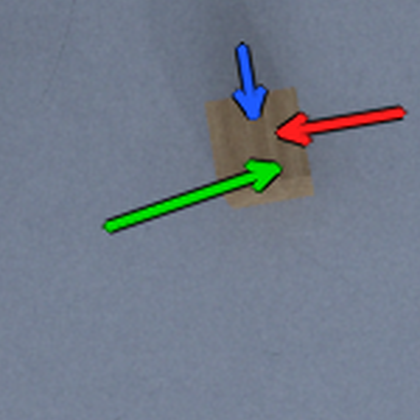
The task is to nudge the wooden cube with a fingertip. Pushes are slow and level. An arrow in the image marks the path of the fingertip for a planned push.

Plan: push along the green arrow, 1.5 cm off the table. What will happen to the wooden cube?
It slides, and turns counterclockwise by about 30° (seen from above).
